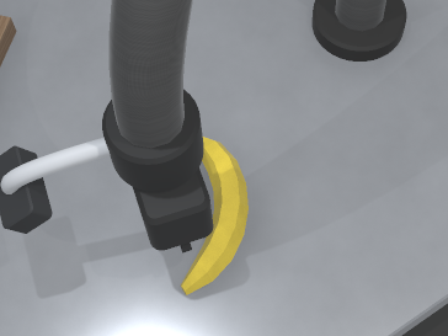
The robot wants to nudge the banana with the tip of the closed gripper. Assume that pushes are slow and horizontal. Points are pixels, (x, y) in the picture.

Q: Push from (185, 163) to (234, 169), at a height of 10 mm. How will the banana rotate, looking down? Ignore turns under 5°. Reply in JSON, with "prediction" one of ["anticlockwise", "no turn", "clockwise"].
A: {"prediction": "clockwise"}
